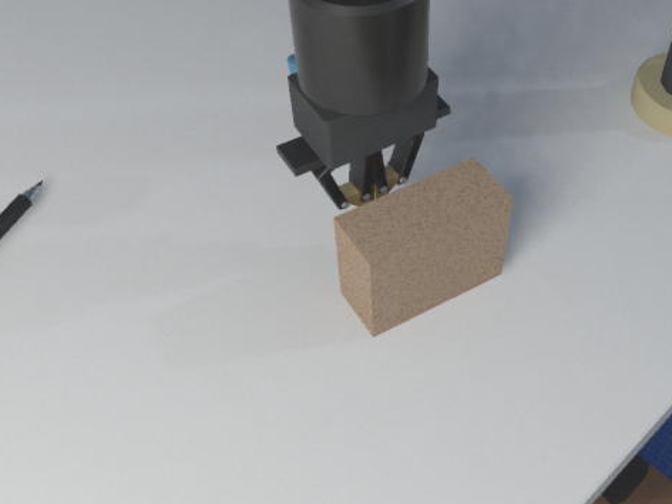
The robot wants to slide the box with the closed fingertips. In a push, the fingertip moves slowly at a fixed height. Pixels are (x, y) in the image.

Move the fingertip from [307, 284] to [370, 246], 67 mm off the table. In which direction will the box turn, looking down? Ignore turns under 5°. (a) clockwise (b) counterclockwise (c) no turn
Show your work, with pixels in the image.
In the image, it goes mostly right.
The center of mass is at [423, 247]. Projected to the push's height, it's at [424, 214].
The push's line passes through the center of mass.
Pushing right, through the center of mass, slides it with almost no turn.
Answer: c
